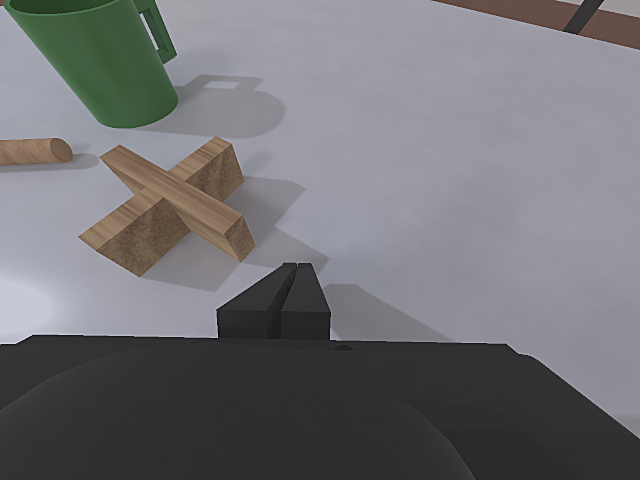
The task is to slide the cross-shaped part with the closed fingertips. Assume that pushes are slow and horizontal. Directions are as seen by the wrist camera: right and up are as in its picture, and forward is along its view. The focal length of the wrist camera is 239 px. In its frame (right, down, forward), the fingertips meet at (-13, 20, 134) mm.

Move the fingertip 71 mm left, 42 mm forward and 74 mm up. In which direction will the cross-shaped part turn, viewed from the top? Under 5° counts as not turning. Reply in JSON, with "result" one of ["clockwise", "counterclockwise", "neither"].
{"result": "counterclockwise"}

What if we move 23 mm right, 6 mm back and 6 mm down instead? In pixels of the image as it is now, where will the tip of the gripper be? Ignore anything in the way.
(339, 289)

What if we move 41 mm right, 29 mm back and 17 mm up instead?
(385, 248)

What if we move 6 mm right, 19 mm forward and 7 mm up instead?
(308, 260)

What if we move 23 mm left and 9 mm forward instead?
(260, 274)
